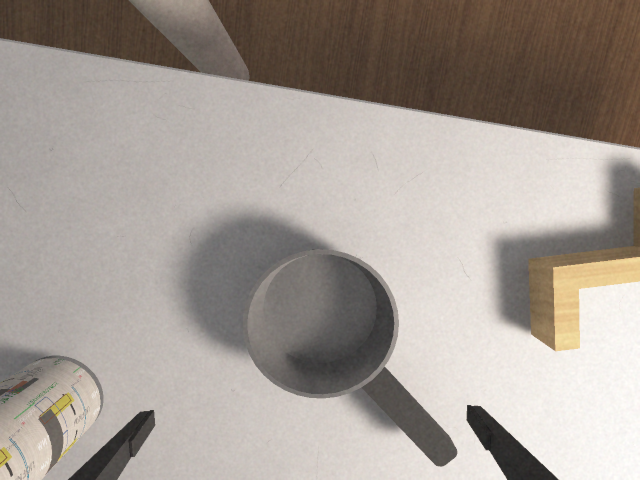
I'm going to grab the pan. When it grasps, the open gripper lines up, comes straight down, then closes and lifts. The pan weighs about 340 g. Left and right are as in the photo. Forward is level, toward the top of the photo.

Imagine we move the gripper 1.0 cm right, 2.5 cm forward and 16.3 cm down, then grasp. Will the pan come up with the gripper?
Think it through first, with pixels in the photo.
Open fingertips: (254, 257) and (396, 255)
Their height above the table: 1.9 cm
Way in: clear.
The fingers overlap it by 2.1 cm from their tips.
They meet a corner or a slope.
That's too steep for friction to hold.
Answer: No.

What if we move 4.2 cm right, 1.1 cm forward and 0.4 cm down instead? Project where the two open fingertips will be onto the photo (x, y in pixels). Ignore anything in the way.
(275, 381) and (578, 376)

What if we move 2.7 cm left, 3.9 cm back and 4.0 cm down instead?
(138, 440) and (372, 436)

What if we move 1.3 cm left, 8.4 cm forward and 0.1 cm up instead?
(94, 176) and (441, 173)

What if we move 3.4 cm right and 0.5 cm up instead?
(250, 425) and (571, 420)

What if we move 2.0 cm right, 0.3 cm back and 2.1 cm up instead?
(192, 469) and (557, 462)

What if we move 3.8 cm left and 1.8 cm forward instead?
(39, 369) and (360, 364)

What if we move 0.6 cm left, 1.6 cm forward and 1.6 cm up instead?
(110, 402) and (471, 396)

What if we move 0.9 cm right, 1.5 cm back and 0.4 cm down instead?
(187, 448) and (484, 443)
